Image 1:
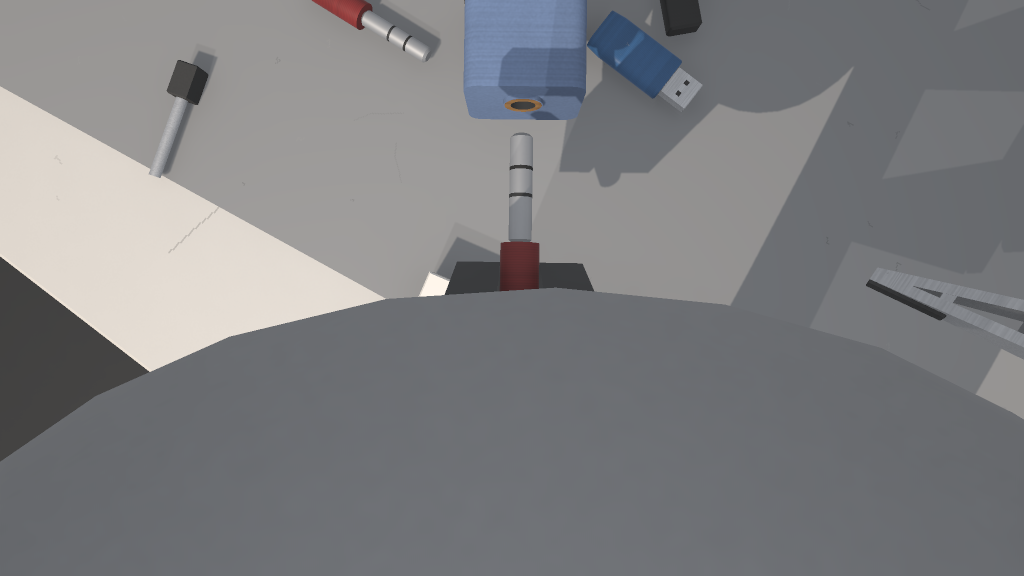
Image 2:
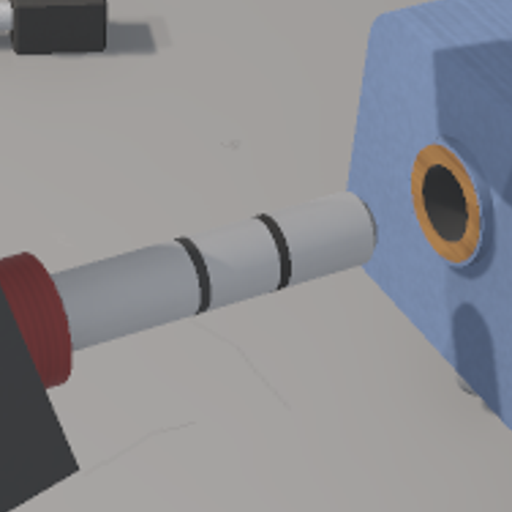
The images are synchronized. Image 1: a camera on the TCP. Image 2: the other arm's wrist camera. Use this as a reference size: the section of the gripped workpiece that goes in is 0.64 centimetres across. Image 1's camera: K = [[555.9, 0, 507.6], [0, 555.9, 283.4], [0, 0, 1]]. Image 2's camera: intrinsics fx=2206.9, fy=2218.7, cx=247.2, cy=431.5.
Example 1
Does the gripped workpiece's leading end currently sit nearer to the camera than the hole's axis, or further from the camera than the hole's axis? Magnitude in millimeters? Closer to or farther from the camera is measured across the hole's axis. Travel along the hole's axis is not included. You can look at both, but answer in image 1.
0.0 mm
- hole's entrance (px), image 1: (523, 105)
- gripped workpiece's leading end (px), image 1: (521, 134)
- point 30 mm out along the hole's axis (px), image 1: (521, 213)
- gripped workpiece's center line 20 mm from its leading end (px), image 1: (520, 207)
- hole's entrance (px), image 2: (445, 203)
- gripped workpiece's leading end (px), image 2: (363, 225)
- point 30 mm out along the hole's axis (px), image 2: (136, 293)
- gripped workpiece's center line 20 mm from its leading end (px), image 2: (154, 286)
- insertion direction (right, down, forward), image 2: [0.86, -0.28, 0.42]
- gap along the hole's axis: 8.2 mm
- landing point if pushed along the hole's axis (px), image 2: (443, 201)
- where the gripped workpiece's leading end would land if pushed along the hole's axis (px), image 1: (522, 105)
